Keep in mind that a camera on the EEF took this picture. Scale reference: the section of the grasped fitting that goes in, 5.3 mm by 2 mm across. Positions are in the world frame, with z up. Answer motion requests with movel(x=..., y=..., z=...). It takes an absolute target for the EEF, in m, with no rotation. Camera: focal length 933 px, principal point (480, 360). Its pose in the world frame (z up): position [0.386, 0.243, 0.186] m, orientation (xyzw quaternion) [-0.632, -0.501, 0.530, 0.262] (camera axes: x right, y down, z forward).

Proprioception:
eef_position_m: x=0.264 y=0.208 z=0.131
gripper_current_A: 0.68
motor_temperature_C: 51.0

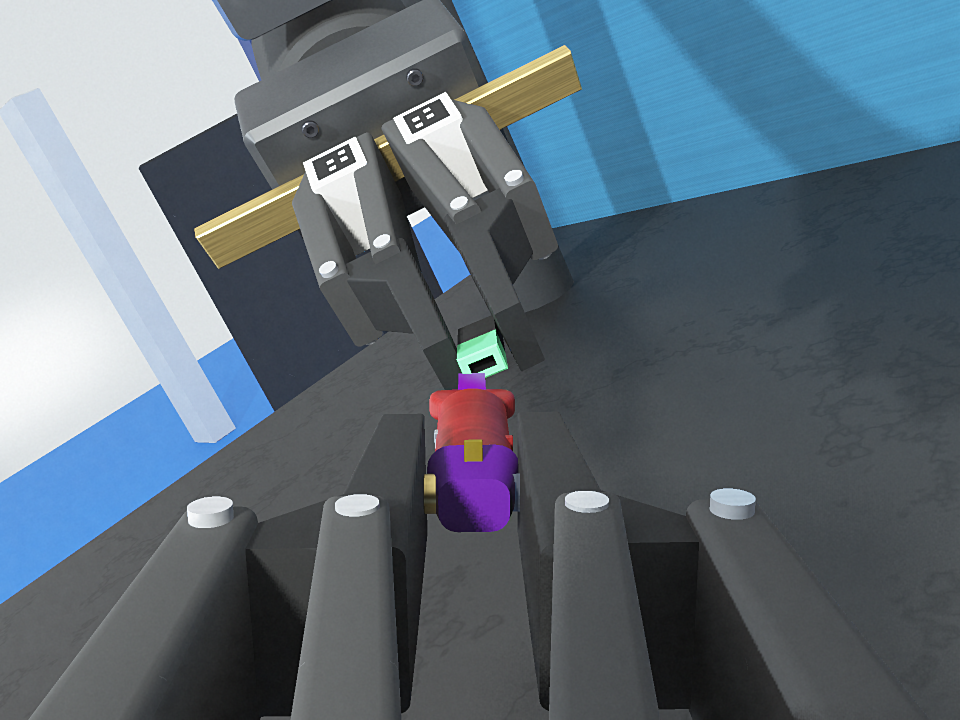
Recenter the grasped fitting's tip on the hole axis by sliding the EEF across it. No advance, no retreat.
movel(x=0.264, y=0.210, z=0.130)
